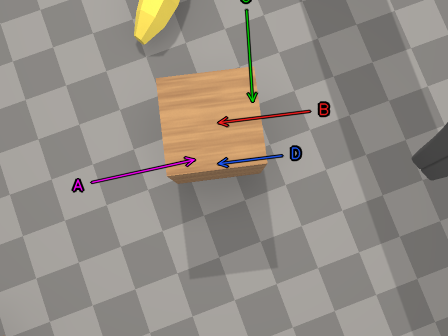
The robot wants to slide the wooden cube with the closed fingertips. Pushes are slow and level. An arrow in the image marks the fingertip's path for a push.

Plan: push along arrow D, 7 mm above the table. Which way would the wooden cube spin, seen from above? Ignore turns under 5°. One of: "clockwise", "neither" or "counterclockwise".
clockwise
